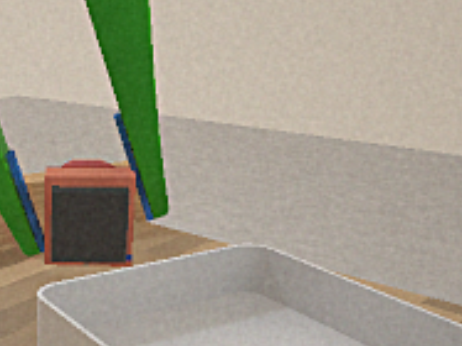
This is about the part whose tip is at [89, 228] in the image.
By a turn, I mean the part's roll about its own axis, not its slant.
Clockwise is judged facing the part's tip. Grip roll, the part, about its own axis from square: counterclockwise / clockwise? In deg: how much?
Clockwise, 19°
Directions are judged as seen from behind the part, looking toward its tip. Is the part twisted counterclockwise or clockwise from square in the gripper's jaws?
Counterclockwise
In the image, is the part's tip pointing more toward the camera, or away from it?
Toward
